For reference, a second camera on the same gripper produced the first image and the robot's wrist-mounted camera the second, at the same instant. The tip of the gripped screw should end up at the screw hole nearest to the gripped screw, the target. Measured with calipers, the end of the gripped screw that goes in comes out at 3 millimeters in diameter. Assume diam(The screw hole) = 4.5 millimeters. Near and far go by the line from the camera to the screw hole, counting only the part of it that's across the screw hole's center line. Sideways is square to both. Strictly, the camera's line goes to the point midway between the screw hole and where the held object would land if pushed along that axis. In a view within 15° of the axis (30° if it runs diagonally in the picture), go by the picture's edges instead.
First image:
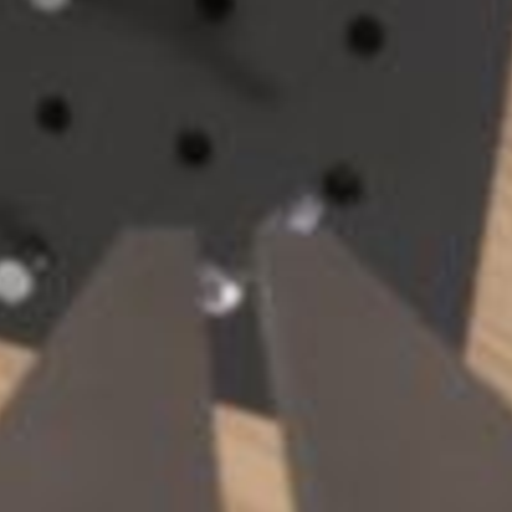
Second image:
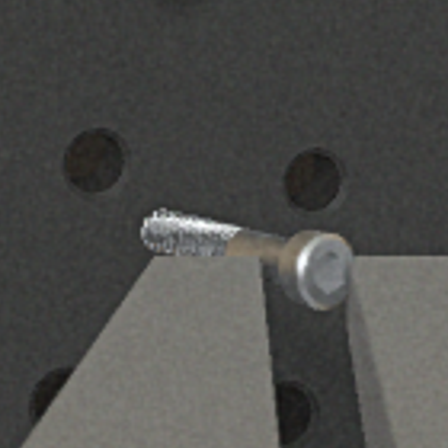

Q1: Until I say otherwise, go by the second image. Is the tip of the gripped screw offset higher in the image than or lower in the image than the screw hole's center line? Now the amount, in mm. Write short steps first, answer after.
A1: Tip at [158, 230], screw hole at [97, 164]
Gap along the axis ≈ 12.7 mm
Pushed straight in, it lands at [114, 192]
Its miss has a component of 28.9 px toward the bottom of the picture
Scale that way ≈ 13.37 px/mm
Offset = 28.9 / 13.37 = 2.2 mm
=> Lower, 2.2 mm
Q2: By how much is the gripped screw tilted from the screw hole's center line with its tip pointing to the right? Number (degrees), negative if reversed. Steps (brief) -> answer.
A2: Tip at [158, 230]
20 mm back along its center line: [325, 271]
If it were straight, that would be at [244, 304]
The difference has a component of 85.8 px to the right
At about 15.13 px/mm, that's 85.8 / 15.13 = 5.7 mm
Its rear end leans asin(5.7 / 20) = 17° that way, so its tip points to the left
=> -17
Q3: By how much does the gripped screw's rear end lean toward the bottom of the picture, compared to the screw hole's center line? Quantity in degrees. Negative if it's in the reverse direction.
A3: -4
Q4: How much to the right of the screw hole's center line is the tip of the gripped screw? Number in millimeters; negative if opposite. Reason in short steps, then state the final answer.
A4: Tip at [158, 230], screw hole at [97, 164]
Gap along the axis ≈ 12.7 mm
Pushed straight in, it lands at [114, 192]
Its miss has a component of 17.4 px to the right
Scale that way ≈ 12.77 px/mm
Offset = 17.4 / 12.77 = 1.4 mm
=> 1.4
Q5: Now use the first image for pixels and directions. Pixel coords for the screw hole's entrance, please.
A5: [340, 185]
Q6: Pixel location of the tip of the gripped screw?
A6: [308, 206]
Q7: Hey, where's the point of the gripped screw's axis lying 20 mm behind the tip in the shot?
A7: [213, 287]
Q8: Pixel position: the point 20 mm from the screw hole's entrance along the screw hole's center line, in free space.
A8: [308, 254]
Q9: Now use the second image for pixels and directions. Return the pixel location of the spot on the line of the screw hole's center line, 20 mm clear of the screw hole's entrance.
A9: [168, 224]
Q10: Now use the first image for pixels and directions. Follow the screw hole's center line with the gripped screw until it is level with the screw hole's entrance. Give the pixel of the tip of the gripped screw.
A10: [328, 166]
